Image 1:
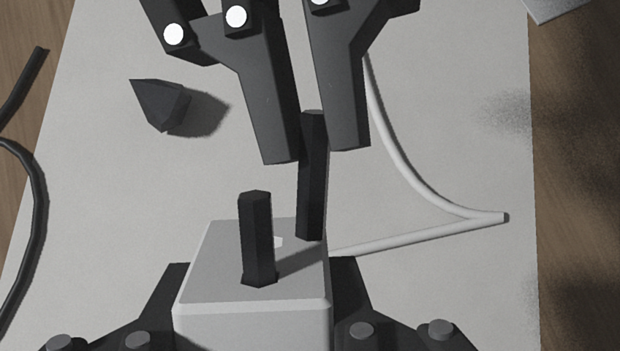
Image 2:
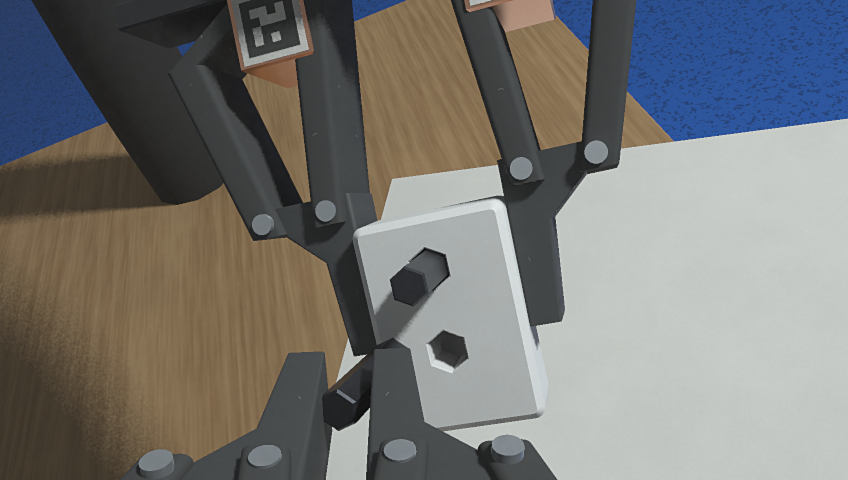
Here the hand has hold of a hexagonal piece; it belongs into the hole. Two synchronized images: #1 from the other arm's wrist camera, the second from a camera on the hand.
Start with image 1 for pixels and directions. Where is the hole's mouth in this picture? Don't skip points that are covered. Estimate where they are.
(265,242)

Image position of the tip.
(310,236)

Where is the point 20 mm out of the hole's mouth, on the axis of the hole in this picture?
(260,164)

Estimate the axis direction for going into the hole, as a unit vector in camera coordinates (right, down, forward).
[0.04, 0.95, 0.31]

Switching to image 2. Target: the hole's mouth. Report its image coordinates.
(447,351)

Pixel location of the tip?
(393,354)

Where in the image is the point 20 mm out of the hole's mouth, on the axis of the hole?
(428,381)

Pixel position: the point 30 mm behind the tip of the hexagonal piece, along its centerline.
(337,410)

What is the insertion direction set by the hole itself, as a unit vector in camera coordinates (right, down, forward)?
[0.20, -0.13, 0.97]

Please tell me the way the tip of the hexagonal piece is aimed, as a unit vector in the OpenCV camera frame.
[0.28, -0.18, 0.94]

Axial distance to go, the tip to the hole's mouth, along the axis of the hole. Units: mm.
1.9 mm

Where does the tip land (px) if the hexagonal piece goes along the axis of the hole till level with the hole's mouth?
(395,352)

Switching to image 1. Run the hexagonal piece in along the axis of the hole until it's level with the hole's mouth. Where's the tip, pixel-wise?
(310,243)

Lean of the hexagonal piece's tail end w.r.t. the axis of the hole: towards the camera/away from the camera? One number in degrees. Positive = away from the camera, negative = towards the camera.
1

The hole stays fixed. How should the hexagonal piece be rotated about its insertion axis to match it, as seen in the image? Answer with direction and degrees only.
counterclockwise 13 degrees

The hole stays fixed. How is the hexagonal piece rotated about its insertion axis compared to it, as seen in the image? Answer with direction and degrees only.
clockwise 13 degrees

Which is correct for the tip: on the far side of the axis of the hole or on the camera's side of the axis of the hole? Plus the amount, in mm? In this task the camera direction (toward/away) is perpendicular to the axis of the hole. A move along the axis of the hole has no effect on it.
Camera's side, 2.3 mm
